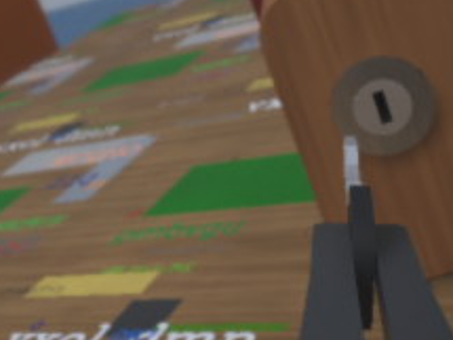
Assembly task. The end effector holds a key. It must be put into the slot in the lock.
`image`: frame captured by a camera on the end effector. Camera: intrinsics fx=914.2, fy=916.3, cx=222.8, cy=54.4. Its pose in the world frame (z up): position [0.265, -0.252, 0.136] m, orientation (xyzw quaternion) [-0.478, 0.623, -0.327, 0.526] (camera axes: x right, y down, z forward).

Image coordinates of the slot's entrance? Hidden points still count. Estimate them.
(382, 107)
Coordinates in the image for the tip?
(349, 141)
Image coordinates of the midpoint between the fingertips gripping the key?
(358, 232)
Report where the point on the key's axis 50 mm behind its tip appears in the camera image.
(362, 282)
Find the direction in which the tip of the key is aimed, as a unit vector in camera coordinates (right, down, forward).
[0.09, -0.32, 0.94]
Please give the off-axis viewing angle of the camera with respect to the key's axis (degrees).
24°
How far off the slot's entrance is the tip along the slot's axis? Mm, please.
27.3 mm
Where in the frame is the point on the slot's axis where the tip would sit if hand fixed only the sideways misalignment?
(394, 153)
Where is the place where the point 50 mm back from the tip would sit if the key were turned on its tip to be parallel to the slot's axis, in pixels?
(367, 268)
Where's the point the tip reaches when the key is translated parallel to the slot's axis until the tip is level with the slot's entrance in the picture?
(343, 96)
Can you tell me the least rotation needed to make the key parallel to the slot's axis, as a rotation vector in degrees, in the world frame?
[0, 2, 2]
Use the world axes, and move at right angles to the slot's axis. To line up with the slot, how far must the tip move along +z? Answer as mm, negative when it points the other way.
-5.2
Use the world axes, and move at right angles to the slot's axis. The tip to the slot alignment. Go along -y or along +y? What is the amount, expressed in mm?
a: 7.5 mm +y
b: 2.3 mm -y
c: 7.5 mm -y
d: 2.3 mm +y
c
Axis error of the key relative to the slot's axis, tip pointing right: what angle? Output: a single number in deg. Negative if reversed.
1
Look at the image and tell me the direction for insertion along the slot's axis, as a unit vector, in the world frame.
[1.00, -0.08, 0.00]
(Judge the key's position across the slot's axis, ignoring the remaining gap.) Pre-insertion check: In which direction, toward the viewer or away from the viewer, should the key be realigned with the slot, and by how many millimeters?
Away from the viewer, 4.2 mm
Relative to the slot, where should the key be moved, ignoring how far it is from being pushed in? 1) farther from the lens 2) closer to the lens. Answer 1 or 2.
1
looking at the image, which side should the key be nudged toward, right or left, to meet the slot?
right
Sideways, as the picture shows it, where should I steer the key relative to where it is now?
Further right
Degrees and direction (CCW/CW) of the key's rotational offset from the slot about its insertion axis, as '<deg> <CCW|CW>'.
19 CW
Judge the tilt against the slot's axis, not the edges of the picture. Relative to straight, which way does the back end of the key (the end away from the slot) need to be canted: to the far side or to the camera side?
Camera side
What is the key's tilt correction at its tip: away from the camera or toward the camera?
The tip needs 3° away from the camera.
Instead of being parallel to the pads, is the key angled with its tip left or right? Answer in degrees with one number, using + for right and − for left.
2
